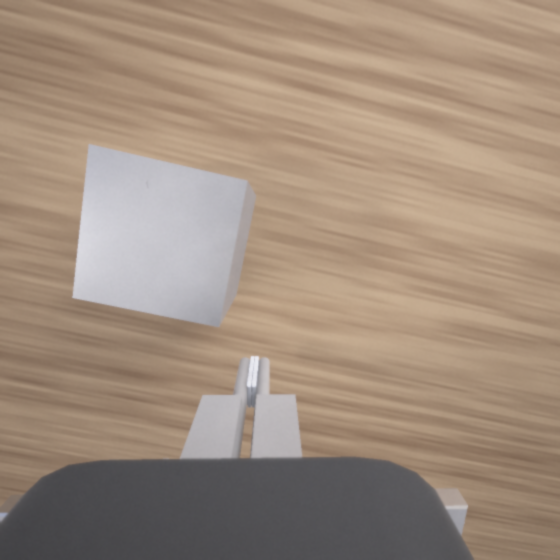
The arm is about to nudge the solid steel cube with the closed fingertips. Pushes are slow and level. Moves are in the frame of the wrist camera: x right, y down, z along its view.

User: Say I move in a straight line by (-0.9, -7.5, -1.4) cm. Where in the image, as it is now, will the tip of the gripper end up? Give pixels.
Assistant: (235, 223)

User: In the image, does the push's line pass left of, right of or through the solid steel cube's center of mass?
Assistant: Right of it

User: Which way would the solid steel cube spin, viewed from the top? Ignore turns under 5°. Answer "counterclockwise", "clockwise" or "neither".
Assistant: counterclockwise
